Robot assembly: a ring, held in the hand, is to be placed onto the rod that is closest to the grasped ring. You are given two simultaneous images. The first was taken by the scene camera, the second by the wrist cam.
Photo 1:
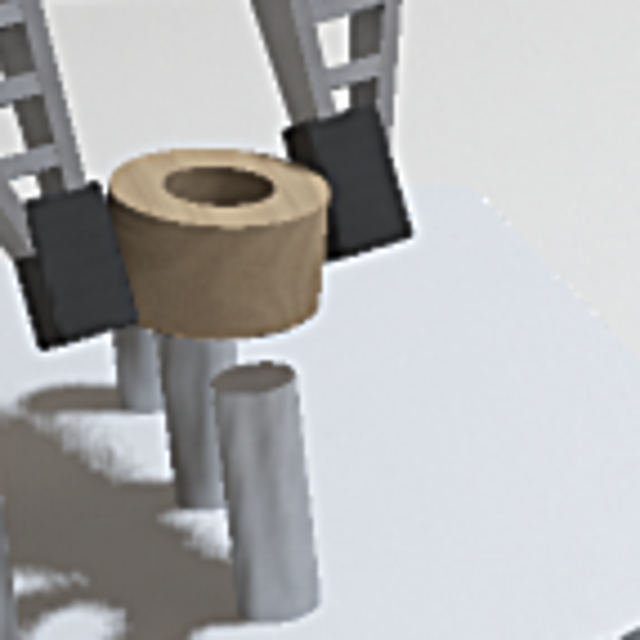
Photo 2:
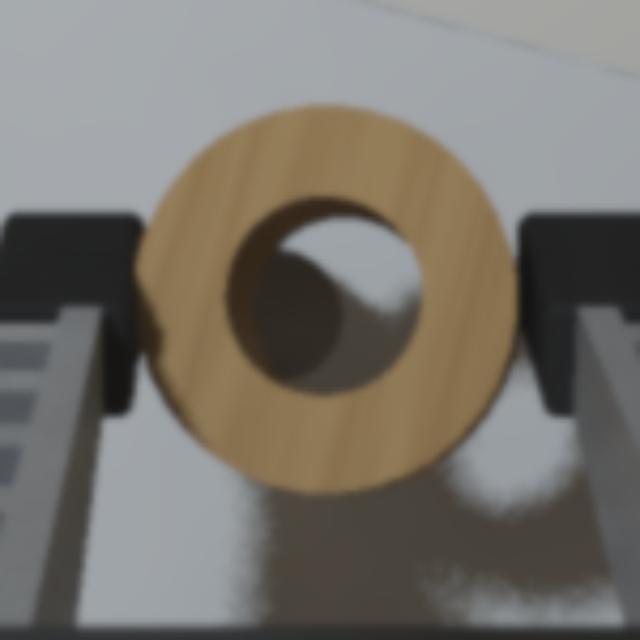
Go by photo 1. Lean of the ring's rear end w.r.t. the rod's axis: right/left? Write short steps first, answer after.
Leading end at (211, 298)
10 mm back along its center line: (217, 211)
If it were straight, that would be at (201, 211)
The difference has a component of 15.9 px right
At about 9.41 px/mm, that's 15.9 / 9.41 = 1.7 mm
Its rear end leans asin(1.7 / 10) = 10° that way, so its leading end points left
Final answer: right
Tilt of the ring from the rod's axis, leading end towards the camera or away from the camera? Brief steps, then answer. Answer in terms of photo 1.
Leading end at (211, 298)
10 mm back along its center line: (217, 211)
If it were straight, that would be at (201, 211)
The difference has a component of 1.2 px towards the camera
At about 3.07 px/mm, that's 1.2 / 3.07 = 0.4 mm
Its rear end leans asin(0.4 / 10) = 2° that way, so its leading end points away from the camera
Final answer: away
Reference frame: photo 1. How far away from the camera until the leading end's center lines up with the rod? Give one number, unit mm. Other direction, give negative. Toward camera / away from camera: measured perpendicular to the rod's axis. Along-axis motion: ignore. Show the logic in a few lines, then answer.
Leading end at (211, 298), rod at (253, 378)
Gap along the axis ≈ 10.8 mm
Pushed straight on, it lands at (222, 391)
Its miss has a component of 9.0 px towards the camera
Scale that way ≈ 3.43 px/mm
Offset = 9.0 / 3.43 = 2.6 mm
Final answer: 2.6
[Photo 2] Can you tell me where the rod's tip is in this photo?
(277, 315)
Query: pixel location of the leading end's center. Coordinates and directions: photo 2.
(344, 310)
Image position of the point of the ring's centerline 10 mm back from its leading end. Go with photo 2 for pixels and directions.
(328, 298)
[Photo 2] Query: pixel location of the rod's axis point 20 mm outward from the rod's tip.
(280, 329)
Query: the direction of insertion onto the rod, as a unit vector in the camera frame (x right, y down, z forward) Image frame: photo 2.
[0.00, 0.11, 0.99]
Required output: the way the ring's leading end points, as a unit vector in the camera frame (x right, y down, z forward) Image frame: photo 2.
[0.13, 0.22, 0.97]
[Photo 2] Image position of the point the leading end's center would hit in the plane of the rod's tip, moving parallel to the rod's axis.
(338, 303)
